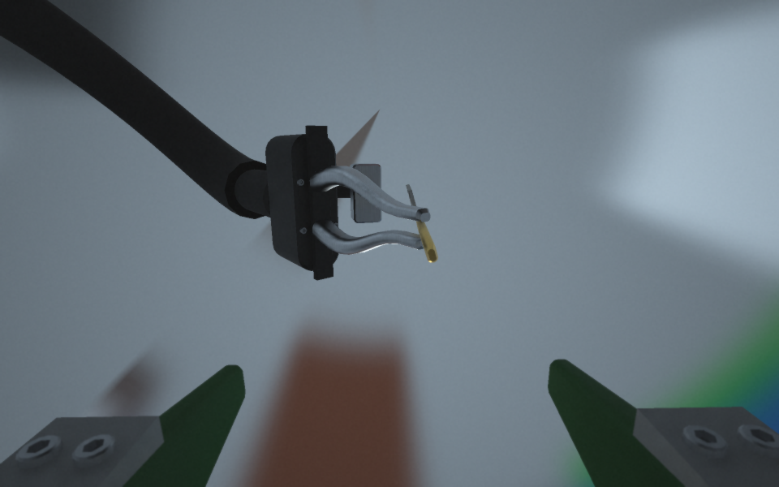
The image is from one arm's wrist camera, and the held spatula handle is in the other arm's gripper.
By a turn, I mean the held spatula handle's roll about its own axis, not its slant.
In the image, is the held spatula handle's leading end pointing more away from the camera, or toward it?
toward
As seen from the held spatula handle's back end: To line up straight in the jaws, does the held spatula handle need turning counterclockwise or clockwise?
counterclockwise
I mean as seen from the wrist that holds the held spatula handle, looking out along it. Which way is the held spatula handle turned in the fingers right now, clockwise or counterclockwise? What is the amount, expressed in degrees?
16° clockwise
